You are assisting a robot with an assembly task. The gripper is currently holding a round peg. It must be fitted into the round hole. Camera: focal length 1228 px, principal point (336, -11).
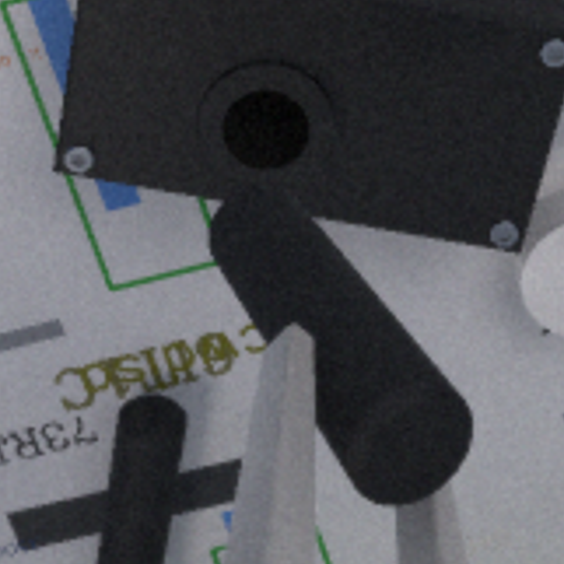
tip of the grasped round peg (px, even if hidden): (254, 226)
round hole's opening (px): (266, 130)
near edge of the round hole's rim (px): (270, 90)
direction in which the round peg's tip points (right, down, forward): [-0.37, -0.26, 0.89]
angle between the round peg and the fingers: 21 deg
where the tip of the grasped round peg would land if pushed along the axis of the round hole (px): (264, 123)
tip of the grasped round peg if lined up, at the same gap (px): (255, 234)
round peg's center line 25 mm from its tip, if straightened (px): (245, 306)
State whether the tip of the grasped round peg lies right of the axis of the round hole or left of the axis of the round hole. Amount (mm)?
0 mm
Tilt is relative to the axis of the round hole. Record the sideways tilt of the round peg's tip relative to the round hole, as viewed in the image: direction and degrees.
Left, 21°
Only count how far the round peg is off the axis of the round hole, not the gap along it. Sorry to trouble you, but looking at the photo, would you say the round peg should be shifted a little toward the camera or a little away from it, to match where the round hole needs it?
away
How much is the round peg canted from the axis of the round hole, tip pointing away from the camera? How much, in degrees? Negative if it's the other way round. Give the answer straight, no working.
5
